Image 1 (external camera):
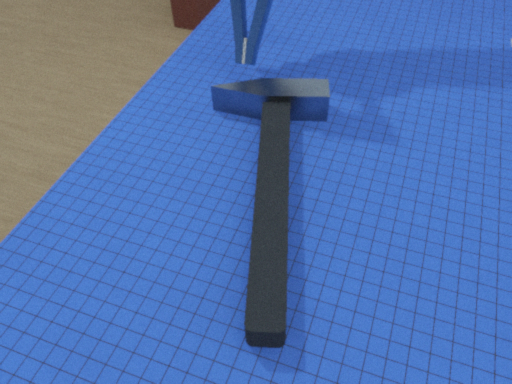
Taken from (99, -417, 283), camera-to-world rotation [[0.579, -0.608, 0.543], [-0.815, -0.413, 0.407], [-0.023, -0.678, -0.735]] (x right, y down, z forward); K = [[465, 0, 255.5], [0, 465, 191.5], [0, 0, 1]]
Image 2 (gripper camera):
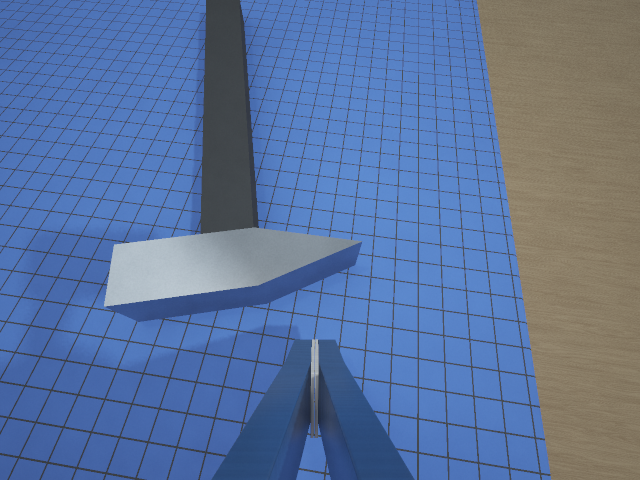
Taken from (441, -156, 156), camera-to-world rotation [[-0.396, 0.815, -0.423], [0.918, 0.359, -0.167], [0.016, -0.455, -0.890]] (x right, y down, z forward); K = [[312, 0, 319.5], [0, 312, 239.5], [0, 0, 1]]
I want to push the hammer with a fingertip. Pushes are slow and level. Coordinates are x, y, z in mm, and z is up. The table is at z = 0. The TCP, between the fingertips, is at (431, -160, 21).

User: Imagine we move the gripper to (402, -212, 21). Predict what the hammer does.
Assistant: It slides along with almost no turn.
